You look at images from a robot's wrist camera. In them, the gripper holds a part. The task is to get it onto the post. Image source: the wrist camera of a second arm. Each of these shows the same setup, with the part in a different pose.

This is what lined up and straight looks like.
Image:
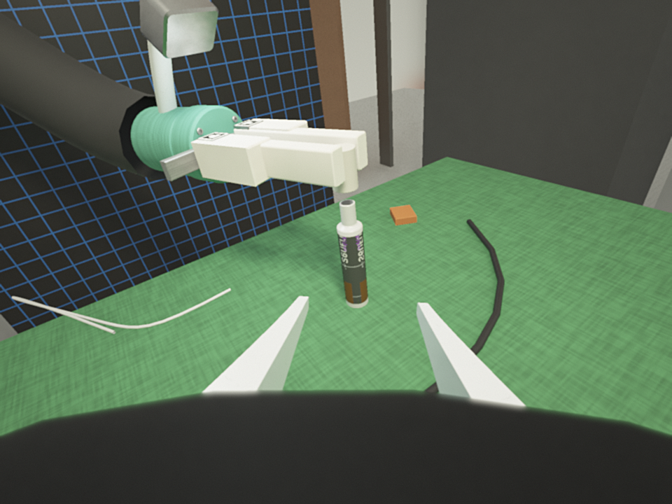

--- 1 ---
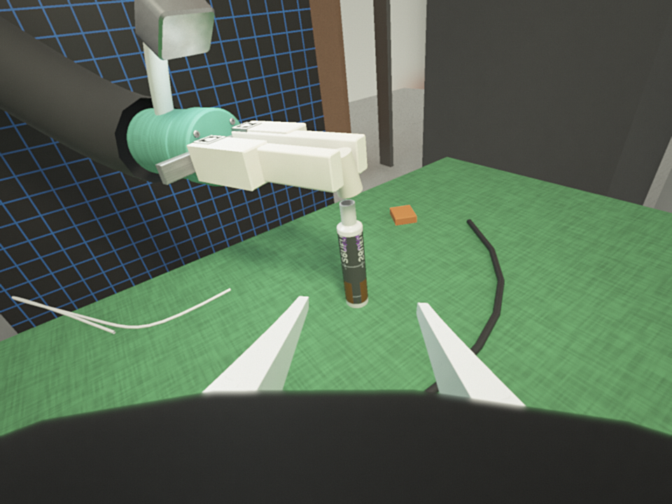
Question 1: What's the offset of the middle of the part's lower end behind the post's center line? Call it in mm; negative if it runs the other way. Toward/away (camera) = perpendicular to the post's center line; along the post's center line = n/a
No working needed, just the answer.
-4
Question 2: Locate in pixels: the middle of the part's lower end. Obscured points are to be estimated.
(350, 191)
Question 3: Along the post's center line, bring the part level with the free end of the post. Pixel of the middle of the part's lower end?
(351, 205)

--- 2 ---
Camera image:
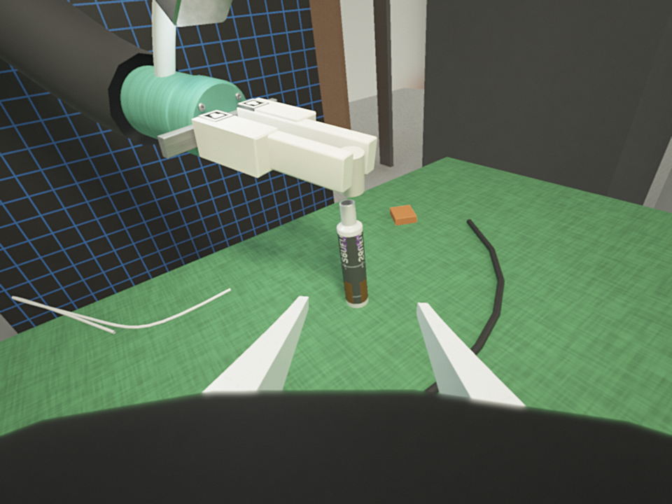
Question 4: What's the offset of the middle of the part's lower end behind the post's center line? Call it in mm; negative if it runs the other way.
0
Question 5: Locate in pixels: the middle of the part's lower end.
(351, 190)
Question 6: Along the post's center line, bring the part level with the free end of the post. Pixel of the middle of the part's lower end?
(352, 202)

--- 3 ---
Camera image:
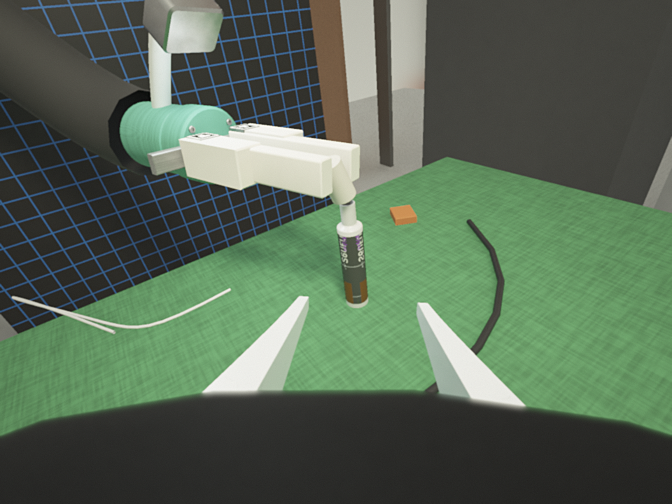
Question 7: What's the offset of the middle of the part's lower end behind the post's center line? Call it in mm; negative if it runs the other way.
-1
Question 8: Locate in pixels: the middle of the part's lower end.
(344, 196)
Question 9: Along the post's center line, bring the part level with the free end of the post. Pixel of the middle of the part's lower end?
(345, 203)

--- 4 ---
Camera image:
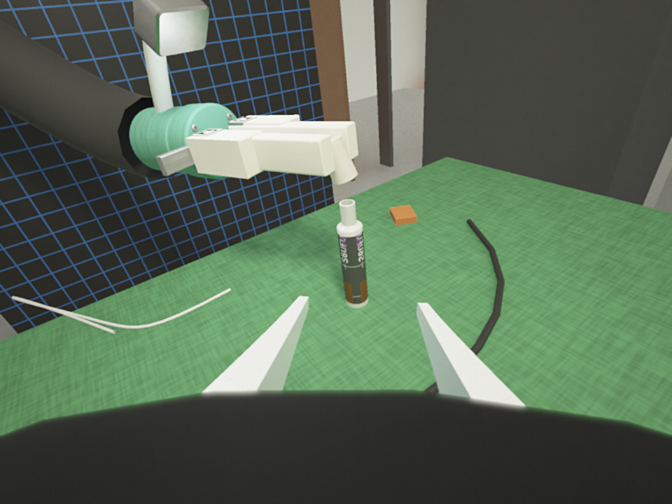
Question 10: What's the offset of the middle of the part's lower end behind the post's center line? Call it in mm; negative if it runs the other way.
5
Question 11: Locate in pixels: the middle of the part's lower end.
(346, 179)
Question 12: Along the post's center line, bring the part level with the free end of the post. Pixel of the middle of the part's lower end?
(348, 199)
